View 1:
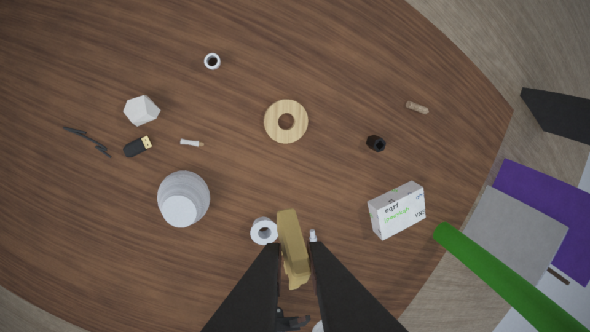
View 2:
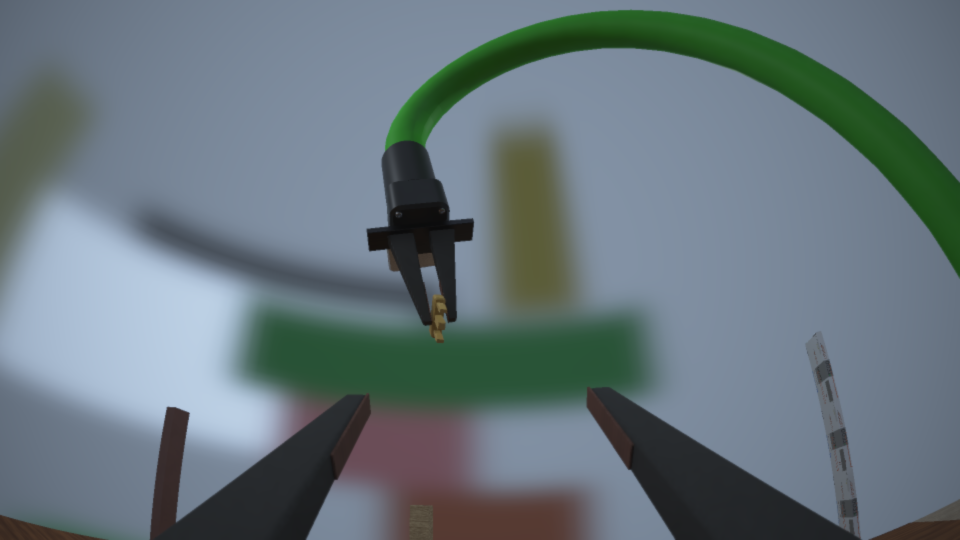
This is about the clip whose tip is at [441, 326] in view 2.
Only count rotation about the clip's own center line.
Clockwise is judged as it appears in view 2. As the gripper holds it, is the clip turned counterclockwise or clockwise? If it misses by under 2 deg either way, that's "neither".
clockwise
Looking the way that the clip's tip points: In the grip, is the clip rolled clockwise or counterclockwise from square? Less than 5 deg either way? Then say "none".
counterclockwise
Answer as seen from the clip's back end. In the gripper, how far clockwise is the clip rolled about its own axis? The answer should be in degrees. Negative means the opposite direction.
-12.2
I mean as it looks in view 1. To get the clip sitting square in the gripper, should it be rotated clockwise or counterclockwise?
clockwise
